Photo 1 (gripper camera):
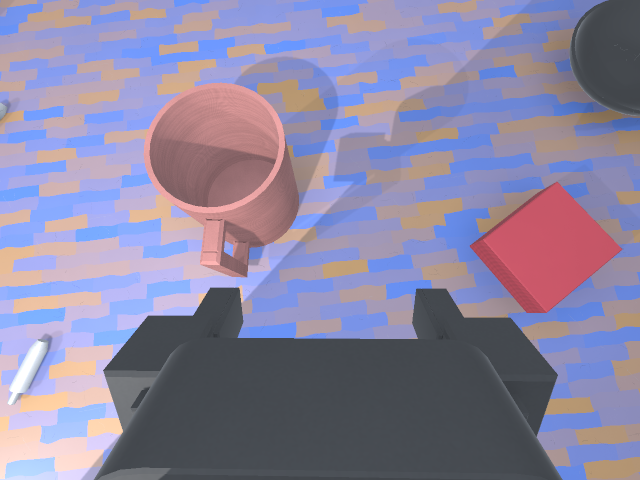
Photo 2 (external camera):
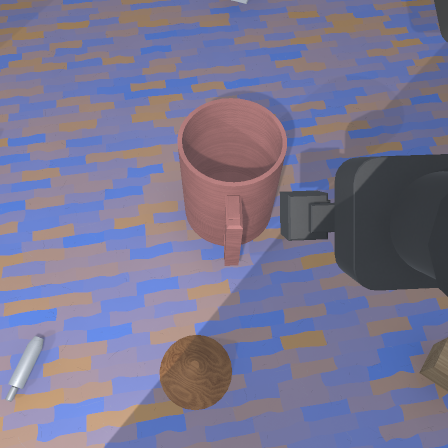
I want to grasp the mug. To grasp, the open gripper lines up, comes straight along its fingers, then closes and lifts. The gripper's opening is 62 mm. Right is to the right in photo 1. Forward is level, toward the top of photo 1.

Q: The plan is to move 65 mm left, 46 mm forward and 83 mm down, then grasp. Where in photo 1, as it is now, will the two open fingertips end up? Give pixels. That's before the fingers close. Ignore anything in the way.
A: (175, 235) and (272, 235)

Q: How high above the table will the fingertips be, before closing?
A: 79 mm

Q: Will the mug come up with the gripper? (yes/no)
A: yes

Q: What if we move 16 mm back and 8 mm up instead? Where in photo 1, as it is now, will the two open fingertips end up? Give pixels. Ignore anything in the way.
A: (233, 353) and (422, 354)

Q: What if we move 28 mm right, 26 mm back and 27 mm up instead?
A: (316, 403) and (552, 406)

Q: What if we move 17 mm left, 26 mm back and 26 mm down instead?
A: (213, 368) and (361, 370)

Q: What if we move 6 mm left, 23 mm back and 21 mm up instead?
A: (198, 384) and (415, 386)

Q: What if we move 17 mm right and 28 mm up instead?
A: (275, 302) and (498, 303)

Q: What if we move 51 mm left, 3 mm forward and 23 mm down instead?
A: (139, 299) and (281, 300)

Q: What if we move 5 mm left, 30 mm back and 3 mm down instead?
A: (224, 393) and (401, 394)

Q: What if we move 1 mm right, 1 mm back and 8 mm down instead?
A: (250, 307) and (412, 308)
